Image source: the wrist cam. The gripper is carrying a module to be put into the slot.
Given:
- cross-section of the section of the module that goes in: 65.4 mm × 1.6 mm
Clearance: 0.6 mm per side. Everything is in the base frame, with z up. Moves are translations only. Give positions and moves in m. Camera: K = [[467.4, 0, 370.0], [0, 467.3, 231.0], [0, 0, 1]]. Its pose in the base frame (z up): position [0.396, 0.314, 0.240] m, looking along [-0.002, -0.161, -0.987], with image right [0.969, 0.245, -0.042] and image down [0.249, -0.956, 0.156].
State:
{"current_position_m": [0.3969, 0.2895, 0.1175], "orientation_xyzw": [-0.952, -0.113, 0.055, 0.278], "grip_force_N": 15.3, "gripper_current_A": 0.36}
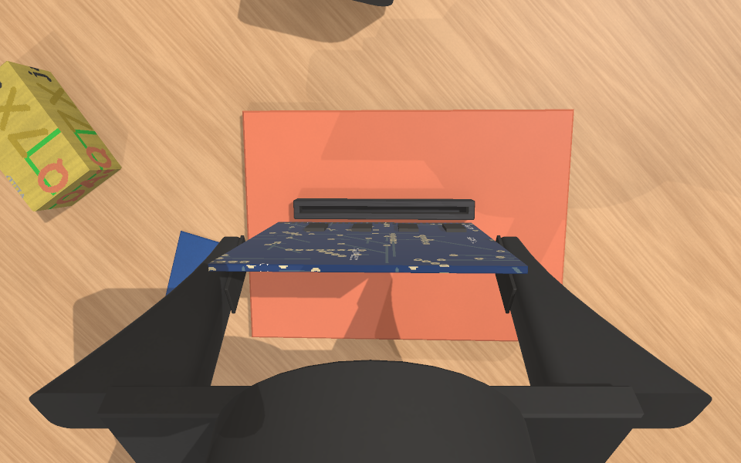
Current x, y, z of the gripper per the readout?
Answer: [0.3969, 0.2895, 0.1175]

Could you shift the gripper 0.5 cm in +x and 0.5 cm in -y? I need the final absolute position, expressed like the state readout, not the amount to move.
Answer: [0.4019, 0.2845, 0.1175]
